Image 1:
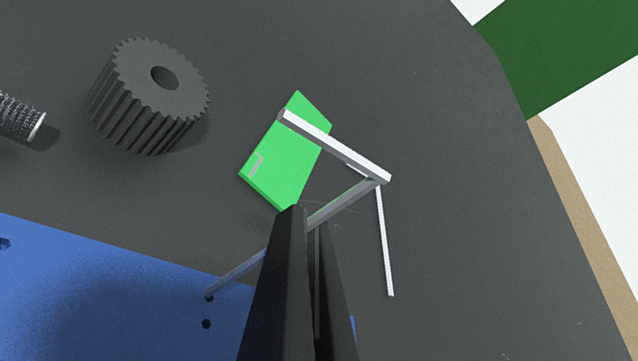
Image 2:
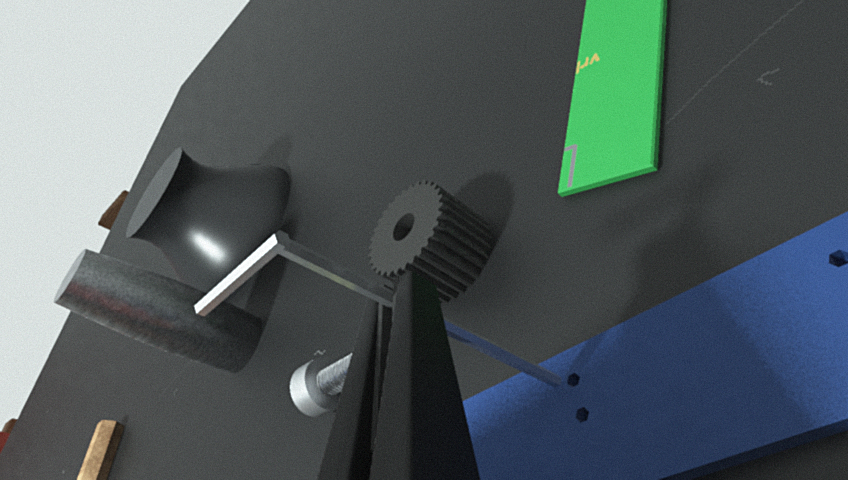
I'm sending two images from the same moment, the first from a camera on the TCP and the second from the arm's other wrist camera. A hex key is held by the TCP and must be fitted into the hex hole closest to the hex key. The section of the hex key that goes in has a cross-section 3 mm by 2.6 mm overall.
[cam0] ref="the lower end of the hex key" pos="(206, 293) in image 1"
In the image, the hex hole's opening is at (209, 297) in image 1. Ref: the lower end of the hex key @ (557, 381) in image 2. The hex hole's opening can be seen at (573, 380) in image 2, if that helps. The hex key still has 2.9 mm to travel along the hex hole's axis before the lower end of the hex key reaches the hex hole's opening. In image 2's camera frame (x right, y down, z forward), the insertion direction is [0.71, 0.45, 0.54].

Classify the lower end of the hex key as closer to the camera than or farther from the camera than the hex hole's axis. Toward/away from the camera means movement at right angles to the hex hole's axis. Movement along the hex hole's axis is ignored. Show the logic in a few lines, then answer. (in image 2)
Image 2: tip at (557, 381), hex hole at (573, 380)
Image 1: tip at (206, 293), hex hole at (209, 297)
Let g be the gap along the axis, d the offset away from image 2's camera, and s the offset downward in image 2
s ≈ 2.1 mm
In image 2 it looks 3.0 mm out along the axis: 0.61 g + 0.79 d - 0.01 s = 3.0
In image 1 it looks -1.6 mm across the axis (down is positive): -1.0 d + 0.03 s = -1.6
Solving: g = 2.8 mm, d = 1.7 mm
Answer: Farther
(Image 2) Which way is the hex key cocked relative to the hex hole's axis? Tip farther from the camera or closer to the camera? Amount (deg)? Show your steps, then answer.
If it were straight, the hex key would be seen about 39° from end-on
It's seen about 40° from end-on
Its tail end leans 40 - 39 = 1° farther from the camera, so its tip points closer to the camera
Answer: 1° closer
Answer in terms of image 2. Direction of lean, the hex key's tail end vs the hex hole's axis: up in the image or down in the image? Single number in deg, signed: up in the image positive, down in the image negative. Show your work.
Tip at (557, 381)
50 mm back along its center line: (393, 300)
If it were straight, that would be at (398, 295)
The difference has a component of 6.8 px down in the image
At about 5.49 px/mm, that's 6.8 / 5.49 = 1.2 mm
Its tail end leans asin(1.2 / 50) = 1° that way, so its tip points up in the image
Answer: -1
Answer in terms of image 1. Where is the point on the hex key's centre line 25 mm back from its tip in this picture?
(250, 263)
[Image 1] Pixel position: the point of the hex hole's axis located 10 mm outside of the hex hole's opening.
(226, 287)
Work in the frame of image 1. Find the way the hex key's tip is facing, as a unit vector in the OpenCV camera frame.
[-0.65, 0.49, 0.58]
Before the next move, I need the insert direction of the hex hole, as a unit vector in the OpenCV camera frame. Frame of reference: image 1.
[-0.67, 0.48, 0.56]
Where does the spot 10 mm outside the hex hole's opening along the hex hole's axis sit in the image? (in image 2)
(547, 365)
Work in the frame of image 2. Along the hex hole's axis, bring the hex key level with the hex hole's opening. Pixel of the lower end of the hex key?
(564, 385)
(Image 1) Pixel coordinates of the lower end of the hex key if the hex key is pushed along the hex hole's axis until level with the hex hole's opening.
(202, 296)
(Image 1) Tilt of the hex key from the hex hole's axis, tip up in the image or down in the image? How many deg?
1° down
